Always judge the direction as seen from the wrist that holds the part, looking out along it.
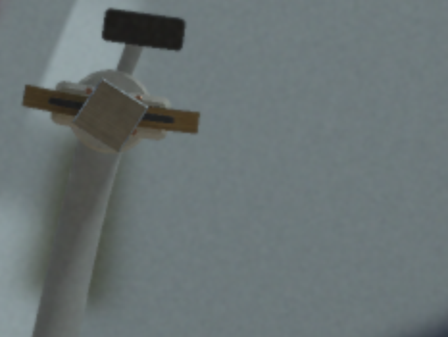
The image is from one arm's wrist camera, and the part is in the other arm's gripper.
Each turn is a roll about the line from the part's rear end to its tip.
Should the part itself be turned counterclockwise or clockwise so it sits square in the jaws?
clockwise

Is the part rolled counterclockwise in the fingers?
yes
